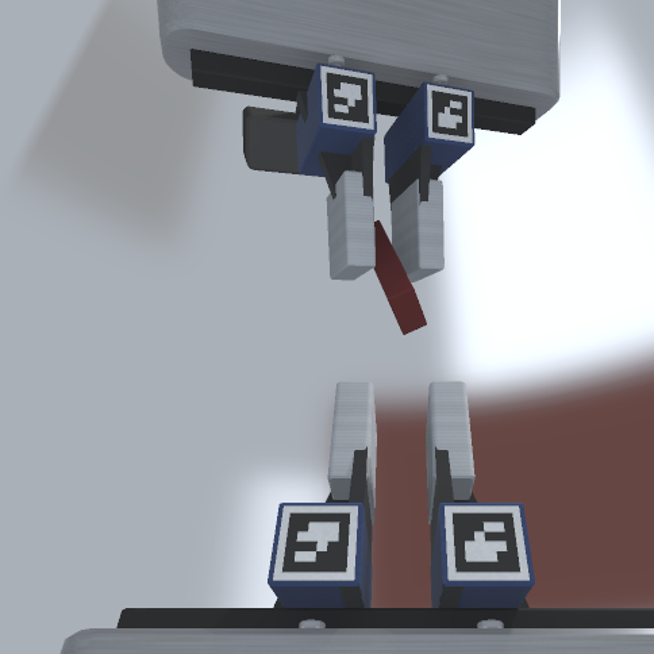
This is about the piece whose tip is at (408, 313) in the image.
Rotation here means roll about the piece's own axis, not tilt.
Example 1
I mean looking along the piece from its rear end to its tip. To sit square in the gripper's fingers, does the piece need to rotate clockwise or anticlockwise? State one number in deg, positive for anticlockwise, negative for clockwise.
31
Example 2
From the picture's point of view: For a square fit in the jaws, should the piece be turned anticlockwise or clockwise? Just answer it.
clockwise
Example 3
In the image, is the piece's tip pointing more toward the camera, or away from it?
toward
